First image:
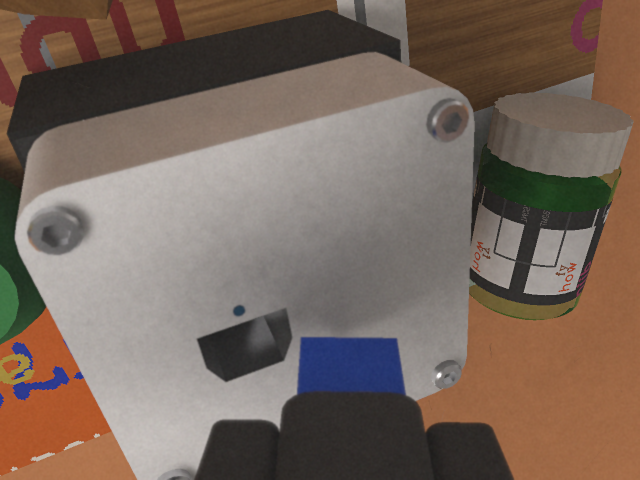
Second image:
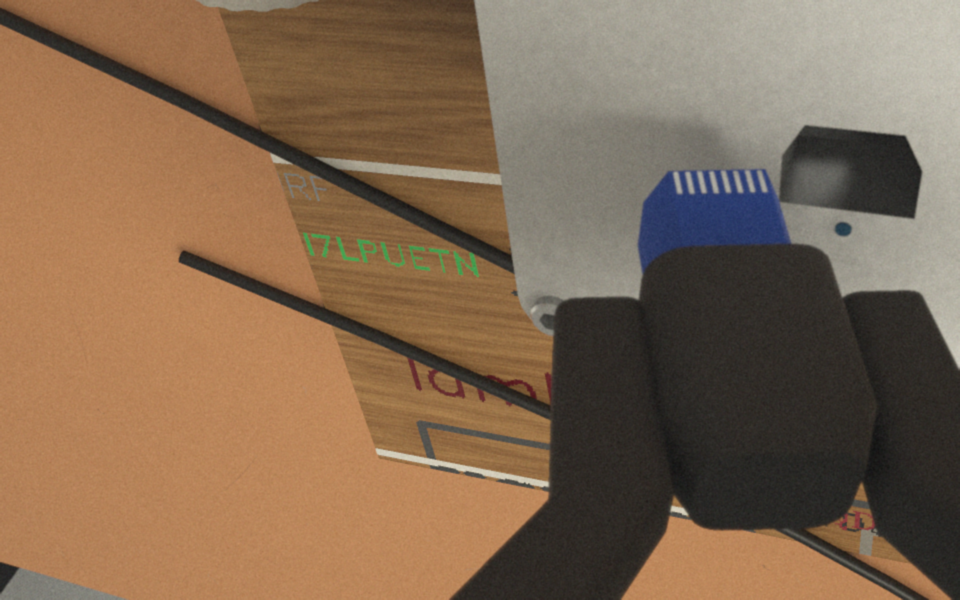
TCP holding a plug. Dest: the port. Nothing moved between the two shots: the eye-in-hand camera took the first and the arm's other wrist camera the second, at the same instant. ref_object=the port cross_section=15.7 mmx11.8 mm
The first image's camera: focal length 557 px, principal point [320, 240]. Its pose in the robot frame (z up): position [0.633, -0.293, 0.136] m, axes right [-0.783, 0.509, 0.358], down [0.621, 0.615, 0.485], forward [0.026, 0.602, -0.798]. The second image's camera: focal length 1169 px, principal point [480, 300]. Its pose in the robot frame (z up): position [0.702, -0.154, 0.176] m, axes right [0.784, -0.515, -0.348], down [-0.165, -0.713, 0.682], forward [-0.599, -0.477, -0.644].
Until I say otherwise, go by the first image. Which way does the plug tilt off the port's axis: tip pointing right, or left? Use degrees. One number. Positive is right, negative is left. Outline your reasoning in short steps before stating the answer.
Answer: Tip at [347, 363]
20 mm back along its center line: [351, 467]
If it were straight, that would be at [406, 460]
The difference has a component of 51.8 px left
At about 7.43 px/mm, that's 51.8 / 7.43 = 7.0 mm
Its rear end leans asin(7.0 / 20) = 20° that way, so its tip points right
=> +20
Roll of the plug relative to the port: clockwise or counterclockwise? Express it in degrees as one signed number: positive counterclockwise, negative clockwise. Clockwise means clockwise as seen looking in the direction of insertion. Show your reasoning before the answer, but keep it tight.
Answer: Across its tip, its midline runs from [301, 362] to [394, 363]
Matched to the port, that would run from [301, 367] to [394, 359]
So it's rolled about 8° clockwise
=> -8
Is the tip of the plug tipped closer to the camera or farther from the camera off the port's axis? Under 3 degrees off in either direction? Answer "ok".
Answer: farther
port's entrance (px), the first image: [249, 347]
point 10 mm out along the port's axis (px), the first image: [265, 388]
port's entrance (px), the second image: [849, 171]
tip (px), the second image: [709, 206]
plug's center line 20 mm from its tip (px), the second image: [740, 340]
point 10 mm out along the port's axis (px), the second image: [836, 226]
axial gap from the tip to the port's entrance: 10.5 mm
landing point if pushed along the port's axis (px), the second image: [728, 151]
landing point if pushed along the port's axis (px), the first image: [324, 324]
